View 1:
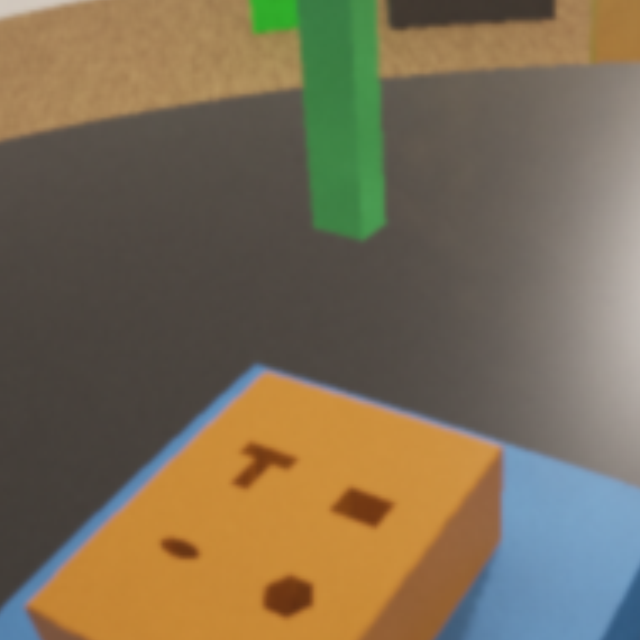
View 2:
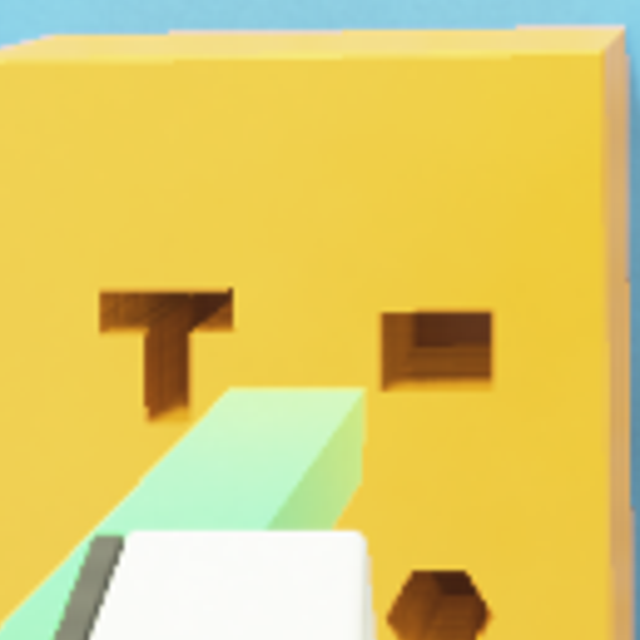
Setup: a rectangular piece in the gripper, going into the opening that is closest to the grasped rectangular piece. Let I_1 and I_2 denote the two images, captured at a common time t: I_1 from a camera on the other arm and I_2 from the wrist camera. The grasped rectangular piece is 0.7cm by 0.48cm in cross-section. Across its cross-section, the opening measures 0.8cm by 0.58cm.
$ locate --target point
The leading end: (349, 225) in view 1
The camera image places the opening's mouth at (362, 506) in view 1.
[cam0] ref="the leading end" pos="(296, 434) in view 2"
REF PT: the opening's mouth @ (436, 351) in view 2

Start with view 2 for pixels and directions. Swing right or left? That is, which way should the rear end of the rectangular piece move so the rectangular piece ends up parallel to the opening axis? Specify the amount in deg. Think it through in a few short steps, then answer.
Leading end at (296, 434)
10 mm back along its center line: (258, 484)
If it were straight, that would be at (253, 485)
The difference has a component of 4.7 px right
At about 20.73 px/mm, that's 4.7 / 20.73 = 0.2 mm
Its rear end leans asin(0.2 / 10) = 1° that way, so its leading end points left
Final answer: 1° left
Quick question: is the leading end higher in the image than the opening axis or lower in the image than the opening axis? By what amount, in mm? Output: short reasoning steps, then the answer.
Leading end at (296, 434), opening at (436, 351)
Gap along the axis ≈ 42.4 mm
Pushed straight in, it lands at (422, 286)
Its miss has a component of 64.8 px up in the image
Scale that way ≈ 14.08 px/mm
Offset = 64.8 / 14.08 = 4.6 mm
Final answer: 4.6 mm higher
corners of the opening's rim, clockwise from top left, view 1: (349, 486), (396, 503), (375, 528), (328, 510)
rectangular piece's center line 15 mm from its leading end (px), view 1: (342, 109)
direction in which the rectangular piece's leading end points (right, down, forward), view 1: [0.00, 0.69, 0.72]
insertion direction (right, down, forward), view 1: [0.03, 0.69, 0.72]
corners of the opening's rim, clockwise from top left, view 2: (379, 311), (492, 309), (493, 390), (380, 393)
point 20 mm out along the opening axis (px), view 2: (388, 419)
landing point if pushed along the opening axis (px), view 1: (373, 485)
